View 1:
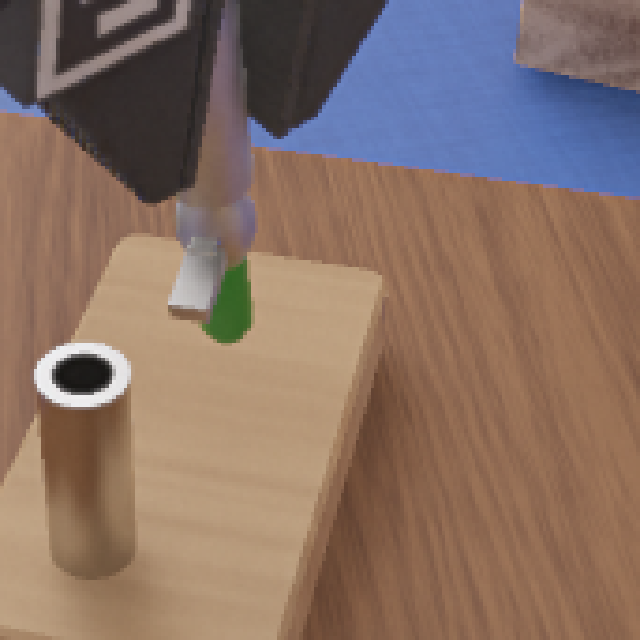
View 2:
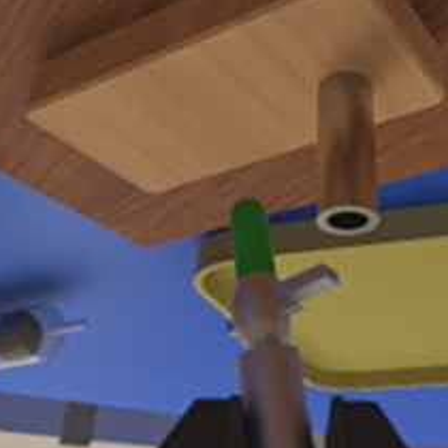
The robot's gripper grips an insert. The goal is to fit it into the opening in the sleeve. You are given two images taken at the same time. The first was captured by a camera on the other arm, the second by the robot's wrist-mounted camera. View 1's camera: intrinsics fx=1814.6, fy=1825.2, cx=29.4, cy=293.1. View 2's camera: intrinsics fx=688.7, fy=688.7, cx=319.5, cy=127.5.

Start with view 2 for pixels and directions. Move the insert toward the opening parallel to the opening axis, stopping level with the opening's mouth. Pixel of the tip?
(246, 202)
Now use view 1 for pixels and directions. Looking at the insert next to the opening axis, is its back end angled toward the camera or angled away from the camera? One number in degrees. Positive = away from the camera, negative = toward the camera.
-10.4
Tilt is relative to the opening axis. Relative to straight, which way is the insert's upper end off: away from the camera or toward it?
Its upper end is off toward the camera.
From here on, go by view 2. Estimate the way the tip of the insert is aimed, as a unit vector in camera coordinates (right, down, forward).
[-0.18, -0.77, 0.61]
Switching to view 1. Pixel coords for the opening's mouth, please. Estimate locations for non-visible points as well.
(82, 373)
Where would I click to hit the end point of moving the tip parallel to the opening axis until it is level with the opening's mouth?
(227, 332)
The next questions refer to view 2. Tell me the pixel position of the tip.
(246, 205)
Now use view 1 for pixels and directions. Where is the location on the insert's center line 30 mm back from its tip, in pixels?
(205, 134)
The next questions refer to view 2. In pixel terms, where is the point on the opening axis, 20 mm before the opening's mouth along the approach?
(350, 344)
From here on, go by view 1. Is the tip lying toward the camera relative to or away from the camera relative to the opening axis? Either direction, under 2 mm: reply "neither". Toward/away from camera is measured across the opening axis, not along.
Away
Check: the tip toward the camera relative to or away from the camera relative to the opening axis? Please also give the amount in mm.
Away, 6.2 mm
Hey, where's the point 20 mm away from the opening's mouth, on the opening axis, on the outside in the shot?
(73, 225)
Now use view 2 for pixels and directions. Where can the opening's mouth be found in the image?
(347, 221)
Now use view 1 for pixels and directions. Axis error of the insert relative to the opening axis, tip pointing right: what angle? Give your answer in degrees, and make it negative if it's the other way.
4.9
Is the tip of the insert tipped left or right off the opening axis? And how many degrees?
Right, 4.9 degrees
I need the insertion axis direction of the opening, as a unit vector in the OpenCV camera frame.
[0.06, 0.77, 0.63]
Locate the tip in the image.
(227, 328)
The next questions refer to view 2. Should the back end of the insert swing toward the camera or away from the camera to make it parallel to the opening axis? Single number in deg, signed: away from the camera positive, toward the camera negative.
4.6
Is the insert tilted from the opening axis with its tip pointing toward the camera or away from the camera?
Away
